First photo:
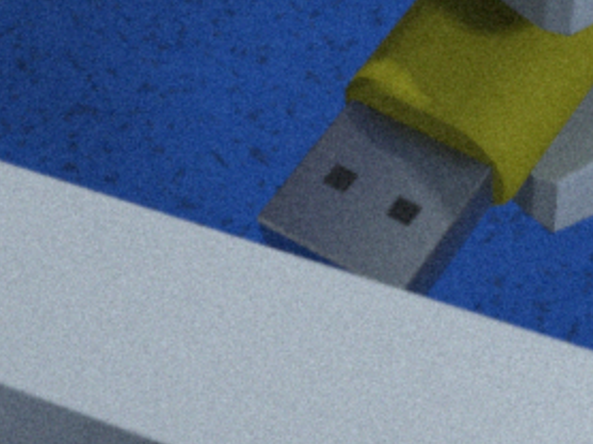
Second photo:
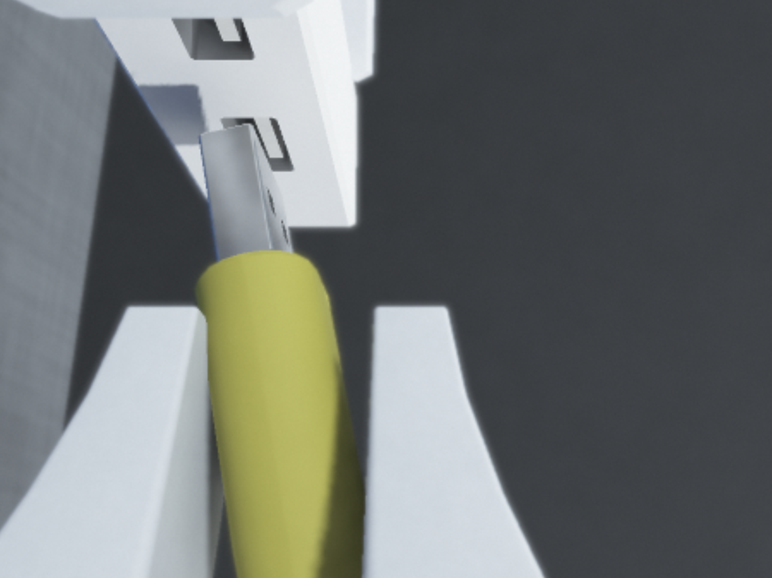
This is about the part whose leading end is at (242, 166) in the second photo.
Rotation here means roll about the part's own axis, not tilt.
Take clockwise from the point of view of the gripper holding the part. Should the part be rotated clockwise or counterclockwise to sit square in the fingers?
clockwise
